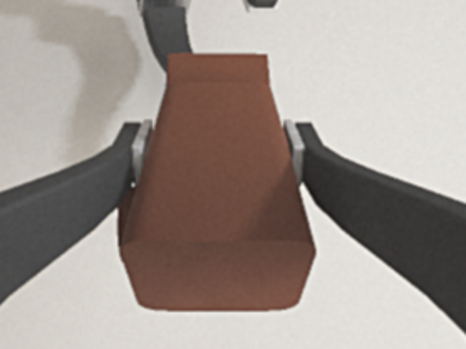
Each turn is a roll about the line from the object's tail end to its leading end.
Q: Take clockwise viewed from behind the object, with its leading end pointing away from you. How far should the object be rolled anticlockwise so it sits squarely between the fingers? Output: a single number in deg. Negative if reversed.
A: 0
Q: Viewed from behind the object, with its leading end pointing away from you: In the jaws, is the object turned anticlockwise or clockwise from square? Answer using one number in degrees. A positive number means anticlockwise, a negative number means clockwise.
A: 0
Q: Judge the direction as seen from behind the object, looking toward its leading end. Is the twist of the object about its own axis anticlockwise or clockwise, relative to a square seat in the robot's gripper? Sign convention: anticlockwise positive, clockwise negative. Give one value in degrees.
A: 0
